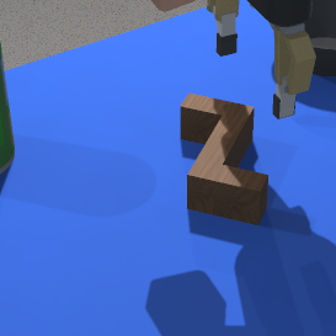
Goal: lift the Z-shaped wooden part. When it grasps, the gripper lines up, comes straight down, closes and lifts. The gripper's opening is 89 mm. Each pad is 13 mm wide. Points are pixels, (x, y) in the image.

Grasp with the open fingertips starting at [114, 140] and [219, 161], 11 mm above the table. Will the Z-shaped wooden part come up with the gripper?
No
